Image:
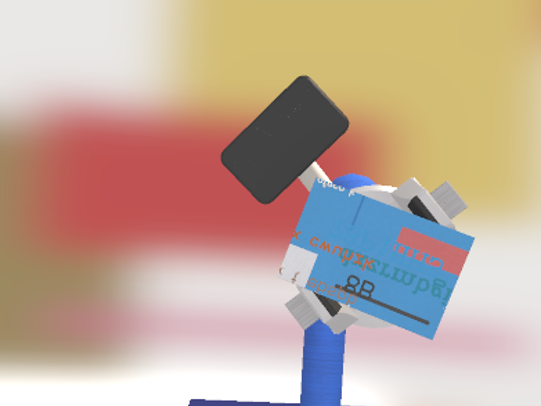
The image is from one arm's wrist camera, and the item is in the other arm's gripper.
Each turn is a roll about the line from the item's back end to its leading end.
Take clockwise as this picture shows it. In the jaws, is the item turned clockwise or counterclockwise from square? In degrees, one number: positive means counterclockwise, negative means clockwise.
31
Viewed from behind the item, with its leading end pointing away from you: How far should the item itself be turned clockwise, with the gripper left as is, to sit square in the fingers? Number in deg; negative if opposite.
-31
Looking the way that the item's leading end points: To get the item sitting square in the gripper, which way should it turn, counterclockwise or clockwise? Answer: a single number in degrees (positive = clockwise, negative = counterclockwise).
-31
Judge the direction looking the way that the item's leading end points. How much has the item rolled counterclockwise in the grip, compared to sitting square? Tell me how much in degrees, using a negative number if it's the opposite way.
-31
